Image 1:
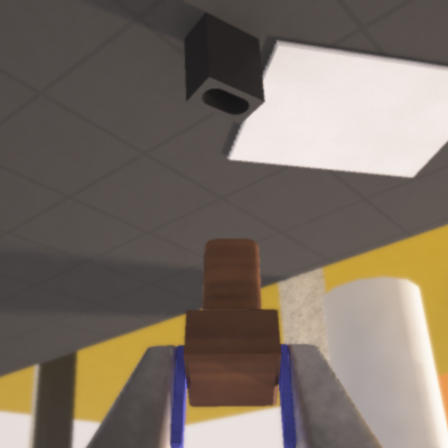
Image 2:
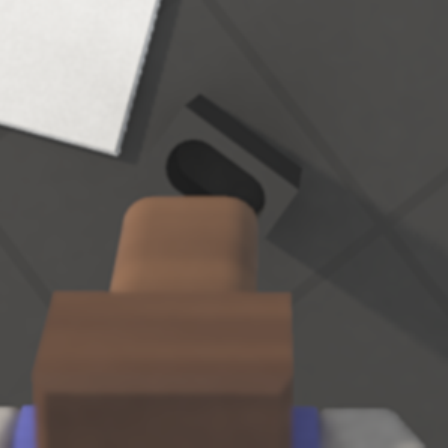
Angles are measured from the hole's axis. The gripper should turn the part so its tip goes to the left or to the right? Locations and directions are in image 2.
So the tip goes to the right.
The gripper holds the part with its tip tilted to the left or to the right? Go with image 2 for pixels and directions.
The tip is tilted to the left.
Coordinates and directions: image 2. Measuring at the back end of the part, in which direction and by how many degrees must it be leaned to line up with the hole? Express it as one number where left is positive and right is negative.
+2.4°
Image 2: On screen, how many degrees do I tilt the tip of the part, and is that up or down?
19.7°, down
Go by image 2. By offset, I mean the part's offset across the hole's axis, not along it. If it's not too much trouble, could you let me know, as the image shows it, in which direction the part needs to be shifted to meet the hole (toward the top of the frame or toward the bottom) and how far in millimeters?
Toward the bottom of the frame, 2.0 mm
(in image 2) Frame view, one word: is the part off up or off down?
up
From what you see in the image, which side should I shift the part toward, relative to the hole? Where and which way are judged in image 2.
The left
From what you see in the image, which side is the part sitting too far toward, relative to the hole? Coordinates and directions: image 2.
The right
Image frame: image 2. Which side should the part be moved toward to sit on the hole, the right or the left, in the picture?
left
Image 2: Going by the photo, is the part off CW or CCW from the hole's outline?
It's off 34.9° CCW.
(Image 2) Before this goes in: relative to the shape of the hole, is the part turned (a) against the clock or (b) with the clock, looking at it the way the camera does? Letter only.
a
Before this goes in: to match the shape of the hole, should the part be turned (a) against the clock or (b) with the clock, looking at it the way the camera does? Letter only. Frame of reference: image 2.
b
